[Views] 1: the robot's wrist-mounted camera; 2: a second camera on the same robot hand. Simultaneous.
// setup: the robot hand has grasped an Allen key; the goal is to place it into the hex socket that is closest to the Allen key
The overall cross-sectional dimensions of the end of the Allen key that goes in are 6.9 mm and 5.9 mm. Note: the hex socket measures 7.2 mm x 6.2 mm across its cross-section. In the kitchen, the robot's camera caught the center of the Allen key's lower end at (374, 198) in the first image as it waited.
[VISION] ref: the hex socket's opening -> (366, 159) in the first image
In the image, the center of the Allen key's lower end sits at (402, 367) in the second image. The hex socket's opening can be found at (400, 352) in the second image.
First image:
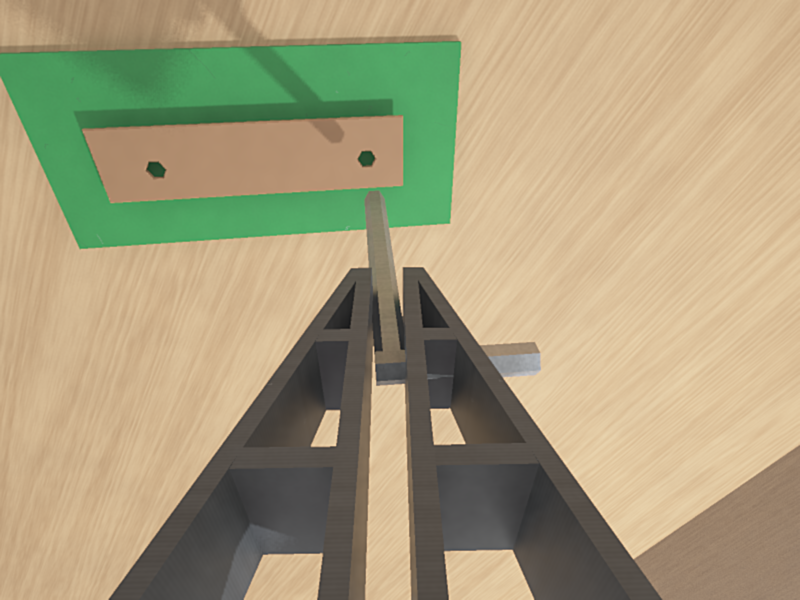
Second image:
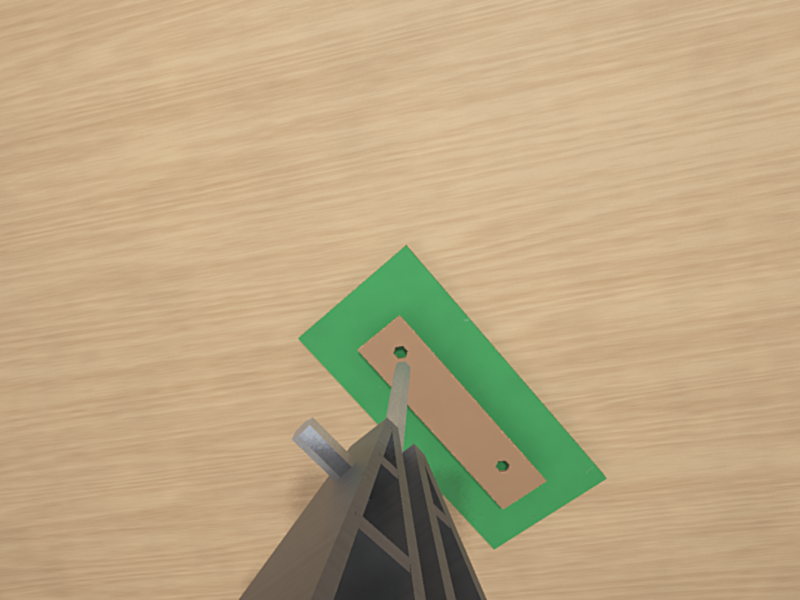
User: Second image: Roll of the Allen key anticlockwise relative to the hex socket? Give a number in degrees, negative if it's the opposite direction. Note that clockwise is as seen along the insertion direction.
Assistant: 0
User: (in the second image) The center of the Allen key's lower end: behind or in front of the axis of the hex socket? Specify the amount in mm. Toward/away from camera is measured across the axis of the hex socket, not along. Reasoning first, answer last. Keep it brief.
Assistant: The second image: leading end at (402, 367), hex socket at (400, 352)
The first image: leading end at (374, 198), hex socket at (366, 159)
Let g be the gap along the axis, d the offset away from the second image's camera, and s the offset to the right in the second image
s ≈ 2.5 mm
In the second image it looks 5.8 mm out along the axis: 0.36 g + 0.93 d - 0.01 s = 5.8
In the first image it looks 13.0 mm out along the axis: 0.33 g - 0.85 d + 0.41 s = 13.0
Solving: g = 26.2 mm, d = -3.9 mm
=> 3.9 mm in front
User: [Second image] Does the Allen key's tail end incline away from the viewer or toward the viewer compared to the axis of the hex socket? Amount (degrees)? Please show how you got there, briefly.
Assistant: Leading end at (402, 367)
30 mm back along its center line: (397, 403)
If it were straight, that would be at (395, 400)
The difference has a component of 2.4 px away from the viewer
At about 2.59 px/mm, that's 2.4 / 2.59 = 0.9 mm
Its tail end leans asin(0.9 / 30) = 2° that way, so its leading end points toward the viewer
=> 2 deg away
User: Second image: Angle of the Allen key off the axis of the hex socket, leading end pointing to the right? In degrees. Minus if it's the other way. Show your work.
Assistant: Leading end at (402, 367)
30 mm back along its center line: (397, 403)
If it were straight, that would be at (395, 400)
The difference has a component of 3.4 px to the right
At about 2.85 px/mm, that's 3.4 / 2.85 = 1.2 mm
Its tail end leans asin(1.2 / 30) = 2° that way, so its leading end points to the left
=> -2
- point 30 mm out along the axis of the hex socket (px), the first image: (374, 190)
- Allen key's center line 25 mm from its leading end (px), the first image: (378, 232)
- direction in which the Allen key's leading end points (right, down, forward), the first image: [-0.09, -0.58, 0.81]
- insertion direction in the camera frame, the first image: [-0.14, -0.58, 0.80]
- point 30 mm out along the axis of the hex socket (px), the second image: (393, 378)
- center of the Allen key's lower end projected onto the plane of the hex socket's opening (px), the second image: (407, 346)
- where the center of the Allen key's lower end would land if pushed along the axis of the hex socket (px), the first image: (368, 170)
